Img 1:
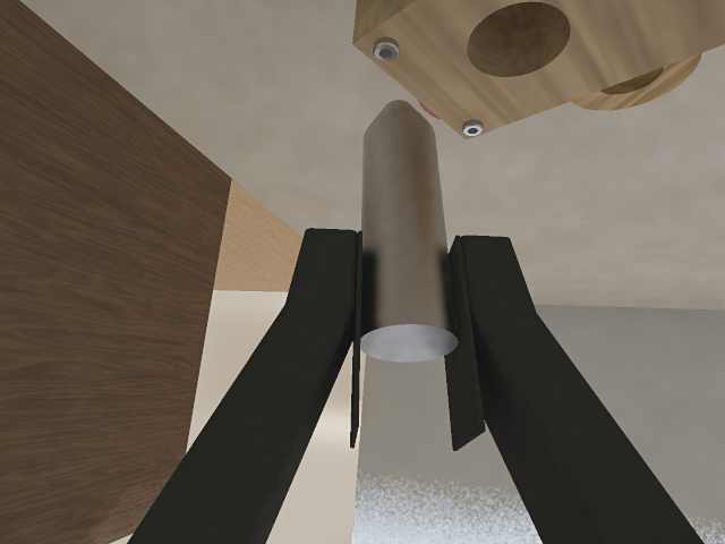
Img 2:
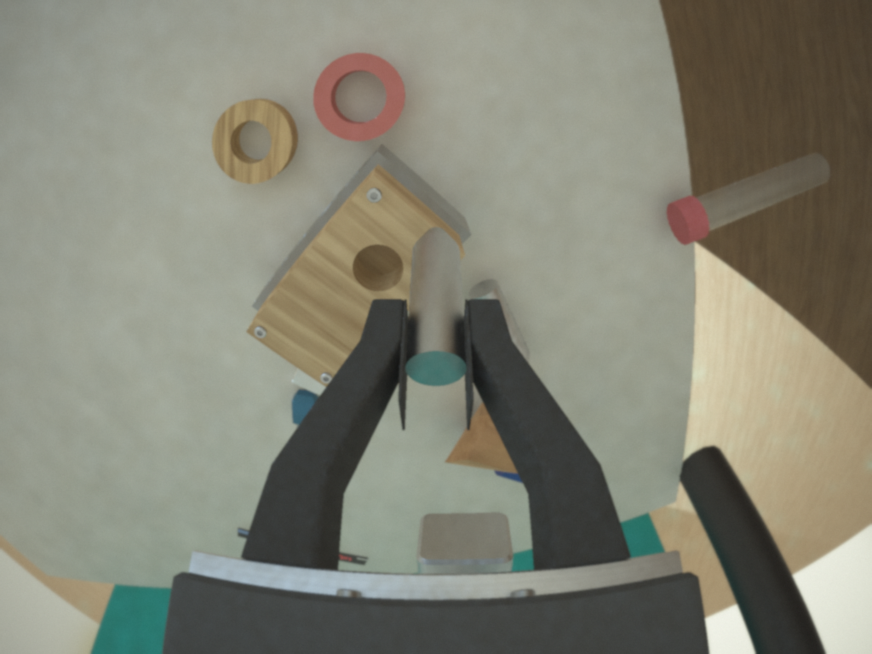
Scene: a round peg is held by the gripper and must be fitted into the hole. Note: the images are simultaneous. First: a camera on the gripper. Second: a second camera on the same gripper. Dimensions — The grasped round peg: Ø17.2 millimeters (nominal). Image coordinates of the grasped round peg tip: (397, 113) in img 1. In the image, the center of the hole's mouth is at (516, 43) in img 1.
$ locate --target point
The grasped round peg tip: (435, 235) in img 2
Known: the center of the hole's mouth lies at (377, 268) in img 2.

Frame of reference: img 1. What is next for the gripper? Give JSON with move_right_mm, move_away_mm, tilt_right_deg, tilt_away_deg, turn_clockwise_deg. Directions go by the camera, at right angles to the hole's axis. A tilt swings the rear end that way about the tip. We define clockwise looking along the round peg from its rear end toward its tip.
{"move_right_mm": 26.8, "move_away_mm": -10.9, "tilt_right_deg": -7, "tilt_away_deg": 17, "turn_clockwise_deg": 0}

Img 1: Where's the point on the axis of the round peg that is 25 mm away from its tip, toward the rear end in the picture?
(401, 187)

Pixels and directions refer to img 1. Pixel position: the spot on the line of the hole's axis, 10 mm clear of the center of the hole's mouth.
(517, 82)

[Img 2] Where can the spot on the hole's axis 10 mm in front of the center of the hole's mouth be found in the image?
(376, 278)

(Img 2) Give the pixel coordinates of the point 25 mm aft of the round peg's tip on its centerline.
(435, 280)

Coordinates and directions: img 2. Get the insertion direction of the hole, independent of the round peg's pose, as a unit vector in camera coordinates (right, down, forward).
[-0.05, -0.51, 0.86]

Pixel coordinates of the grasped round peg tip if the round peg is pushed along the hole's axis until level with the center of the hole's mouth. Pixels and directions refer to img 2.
(434, 228)

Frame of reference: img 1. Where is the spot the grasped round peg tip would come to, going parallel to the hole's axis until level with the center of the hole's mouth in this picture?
(399, 84)

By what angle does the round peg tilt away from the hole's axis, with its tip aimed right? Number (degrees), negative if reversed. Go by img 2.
1.3
